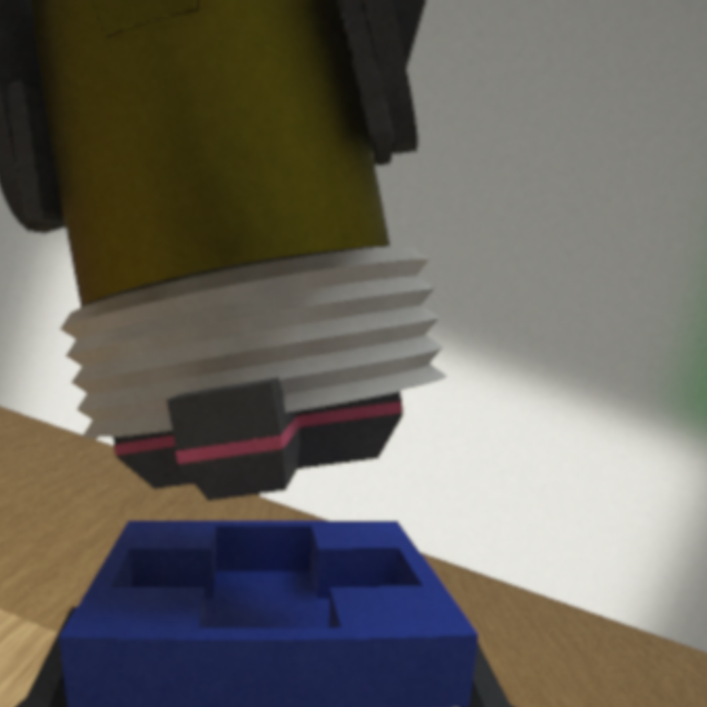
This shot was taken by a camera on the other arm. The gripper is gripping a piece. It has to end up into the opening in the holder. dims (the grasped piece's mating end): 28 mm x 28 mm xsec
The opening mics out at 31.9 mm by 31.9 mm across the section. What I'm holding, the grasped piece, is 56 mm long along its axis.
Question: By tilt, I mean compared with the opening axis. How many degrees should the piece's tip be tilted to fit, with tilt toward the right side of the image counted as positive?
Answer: -10°
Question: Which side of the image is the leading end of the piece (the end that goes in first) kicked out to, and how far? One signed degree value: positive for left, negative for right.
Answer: -10°
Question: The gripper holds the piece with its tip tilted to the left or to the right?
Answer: The tip is tilted to the right.
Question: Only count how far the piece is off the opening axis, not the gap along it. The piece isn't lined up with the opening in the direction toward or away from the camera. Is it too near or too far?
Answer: Too near
